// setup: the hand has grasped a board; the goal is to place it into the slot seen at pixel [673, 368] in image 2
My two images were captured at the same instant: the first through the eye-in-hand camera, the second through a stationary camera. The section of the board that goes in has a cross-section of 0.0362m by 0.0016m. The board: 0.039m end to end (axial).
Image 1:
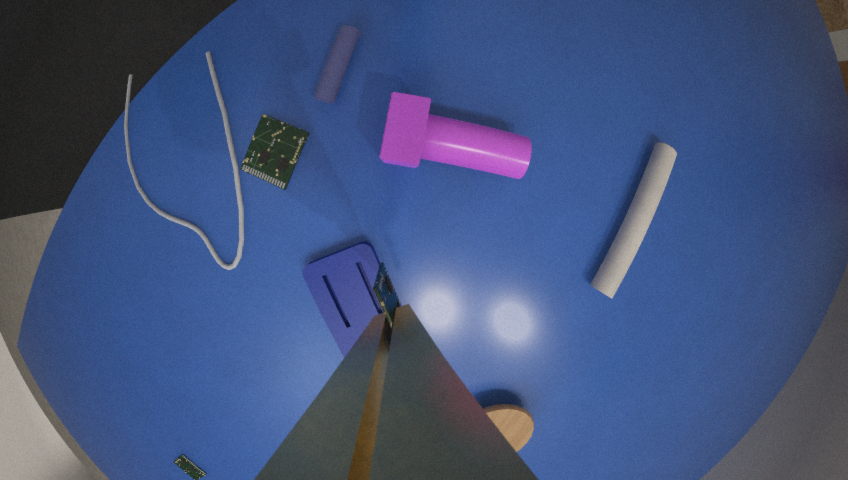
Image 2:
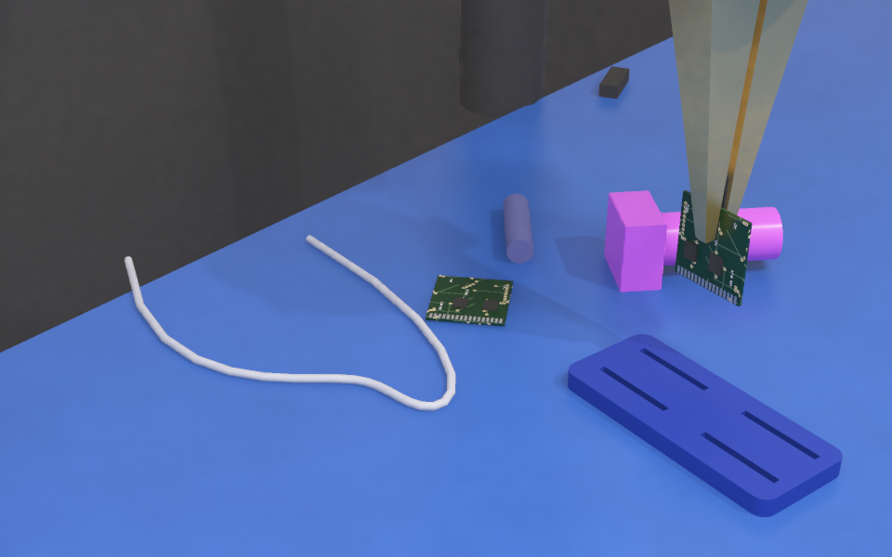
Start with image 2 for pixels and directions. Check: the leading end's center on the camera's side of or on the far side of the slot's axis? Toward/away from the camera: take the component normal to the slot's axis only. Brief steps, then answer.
Image 2: leading end at (707, 288), slot at (673, 368)
Image 1: leading end at (395, 294), slot at (370, 289)
Let g be the gap along the axis, d the offset away from image 2's camera, and s the offset to the right in image 2
s ≈ 10.3 mm
In image 2 it looks 34.9 mm out along the axis: 0.83 g + 0.55 d - 0.01 s = 34.9
In image 1 it looks -1.8 mm out along the axis: 0.35 g - 0.92 d + 0.17 s = -1.8
Solving: g = 31.6 mm, d = 15.9 mm
Final answer: far side
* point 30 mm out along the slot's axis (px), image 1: (364, 308)
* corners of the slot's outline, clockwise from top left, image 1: (355, 263), (360, 261), (384, 315), (379, 316)
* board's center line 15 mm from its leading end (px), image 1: (394, 305)
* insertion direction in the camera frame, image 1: [-0.05, -0.18, 0.98]
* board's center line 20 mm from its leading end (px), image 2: (712, 246)
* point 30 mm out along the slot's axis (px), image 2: (679, 308)
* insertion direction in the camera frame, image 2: [0.00, 0.86, 0.51]
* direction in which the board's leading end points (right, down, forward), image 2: [0.00, 0.86, 0.51]
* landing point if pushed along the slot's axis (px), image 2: (700, 351)
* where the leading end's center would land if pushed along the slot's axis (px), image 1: (396, 276)
